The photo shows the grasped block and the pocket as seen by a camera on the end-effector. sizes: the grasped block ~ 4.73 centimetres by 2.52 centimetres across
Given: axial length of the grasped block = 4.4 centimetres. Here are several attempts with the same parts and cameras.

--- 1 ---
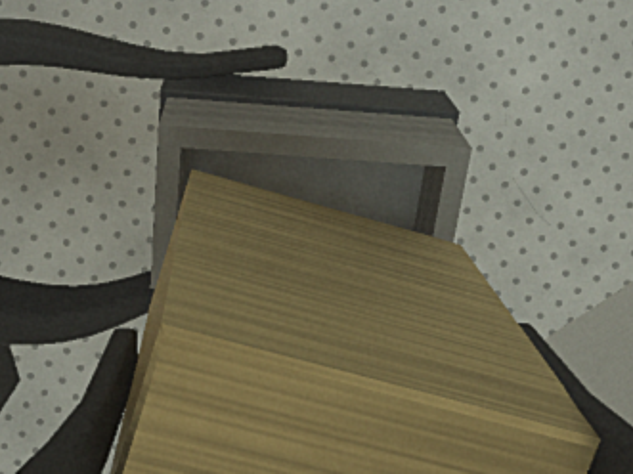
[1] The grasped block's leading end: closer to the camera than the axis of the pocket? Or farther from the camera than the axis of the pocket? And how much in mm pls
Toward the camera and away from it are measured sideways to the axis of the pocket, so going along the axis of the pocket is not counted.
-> 2 mm farther
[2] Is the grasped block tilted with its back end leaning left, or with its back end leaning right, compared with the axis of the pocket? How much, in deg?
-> 2° right
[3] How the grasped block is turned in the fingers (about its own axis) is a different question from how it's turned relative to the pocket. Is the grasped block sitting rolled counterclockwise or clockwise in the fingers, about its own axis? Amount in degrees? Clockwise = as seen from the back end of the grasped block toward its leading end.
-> 18° clockwise

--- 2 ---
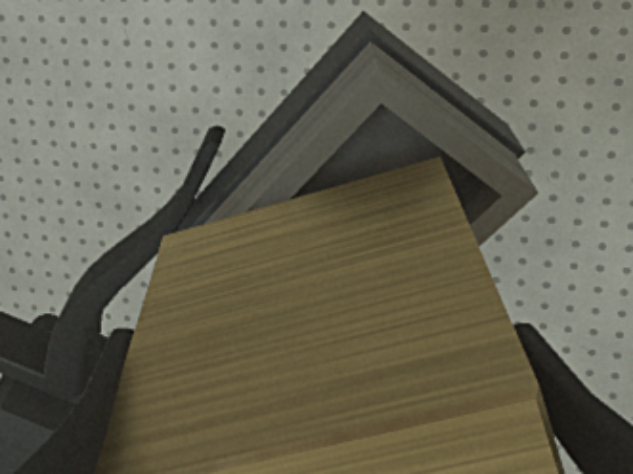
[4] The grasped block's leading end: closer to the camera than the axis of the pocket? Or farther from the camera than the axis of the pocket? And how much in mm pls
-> 0 mm
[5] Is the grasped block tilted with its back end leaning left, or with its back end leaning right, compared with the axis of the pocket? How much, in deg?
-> 1° right
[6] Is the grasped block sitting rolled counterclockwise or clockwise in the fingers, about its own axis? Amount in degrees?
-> 19° counterclockwise

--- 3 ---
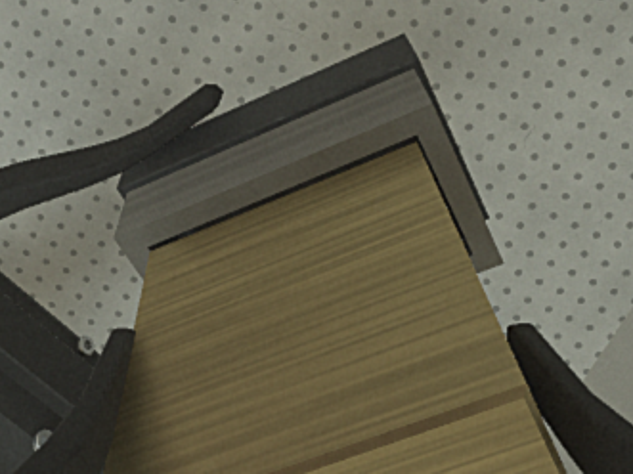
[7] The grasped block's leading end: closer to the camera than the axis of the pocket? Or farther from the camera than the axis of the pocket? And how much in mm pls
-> 0 mm
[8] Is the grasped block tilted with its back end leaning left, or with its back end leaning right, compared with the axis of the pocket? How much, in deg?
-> 0°
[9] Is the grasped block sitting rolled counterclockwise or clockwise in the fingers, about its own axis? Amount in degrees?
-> 25° counterclockwise

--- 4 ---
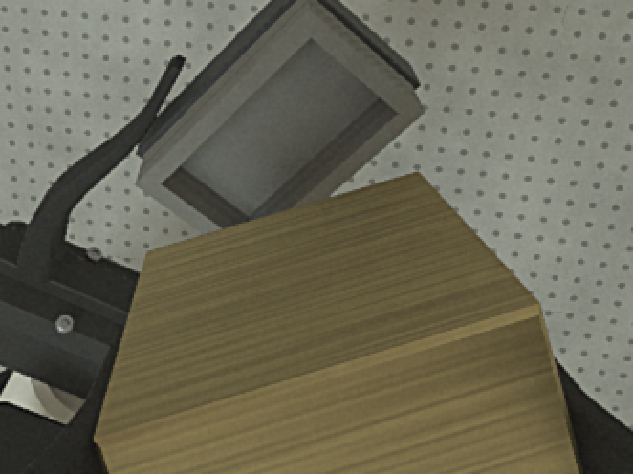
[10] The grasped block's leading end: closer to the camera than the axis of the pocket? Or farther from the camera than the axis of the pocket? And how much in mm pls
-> 3 mm farther
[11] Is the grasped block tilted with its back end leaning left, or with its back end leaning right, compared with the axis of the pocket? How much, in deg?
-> 4° right
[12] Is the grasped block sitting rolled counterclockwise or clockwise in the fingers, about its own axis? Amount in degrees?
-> 15° counterclockwise

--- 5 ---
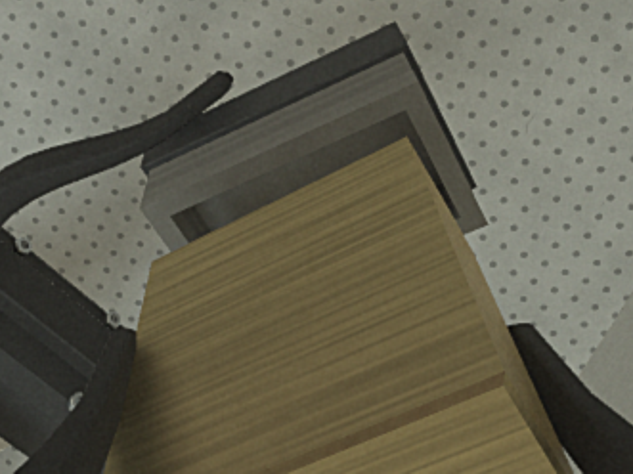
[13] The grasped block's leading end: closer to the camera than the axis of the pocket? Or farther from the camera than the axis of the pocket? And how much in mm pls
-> 3 mm closer
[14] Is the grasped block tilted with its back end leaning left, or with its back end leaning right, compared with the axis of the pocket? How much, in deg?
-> 0°
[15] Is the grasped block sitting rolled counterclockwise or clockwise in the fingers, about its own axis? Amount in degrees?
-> 30° counterclockwise

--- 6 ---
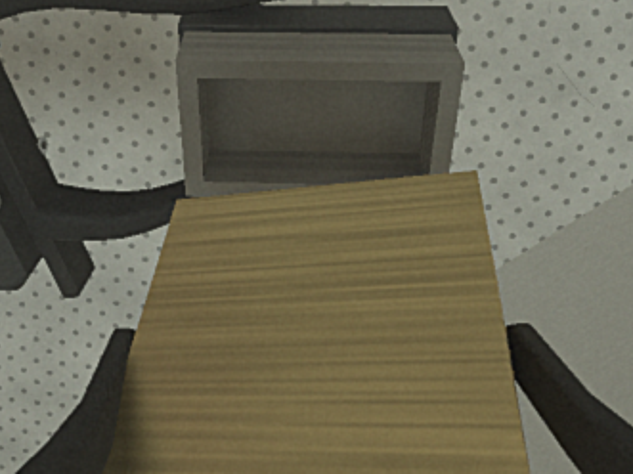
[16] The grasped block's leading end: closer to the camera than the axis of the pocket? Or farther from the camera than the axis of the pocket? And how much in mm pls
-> 2 mm closer
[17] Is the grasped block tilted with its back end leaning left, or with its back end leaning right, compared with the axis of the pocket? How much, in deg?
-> 7° left
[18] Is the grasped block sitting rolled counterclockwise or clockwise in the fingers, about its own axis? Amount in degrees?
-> 17° counterclockwise

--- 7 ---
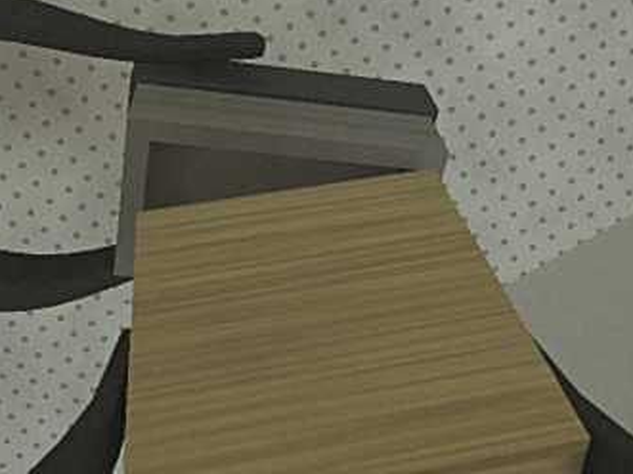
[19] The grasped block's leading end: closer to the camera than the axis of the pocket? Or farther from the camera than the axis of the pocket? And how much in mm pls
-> 2 mm closer
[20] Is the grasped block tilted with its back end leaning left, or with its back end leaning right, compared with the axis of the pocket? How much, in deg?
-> 6° right
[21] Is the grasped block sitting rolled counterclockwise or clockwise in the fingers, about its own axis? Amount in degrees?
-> 3° counterclockwise

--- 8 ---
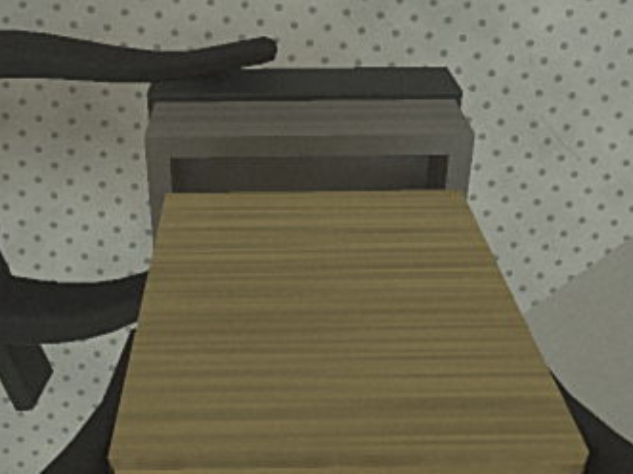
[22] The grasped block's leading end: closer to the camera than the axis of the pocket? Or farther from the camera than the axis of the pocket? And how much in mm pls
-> 0 mm
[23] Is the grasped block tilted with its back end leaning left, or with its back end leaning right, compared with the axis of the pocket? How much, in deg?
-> 0°
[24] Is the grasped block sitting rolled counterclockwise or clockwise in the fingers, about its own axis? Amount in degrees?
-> 0°
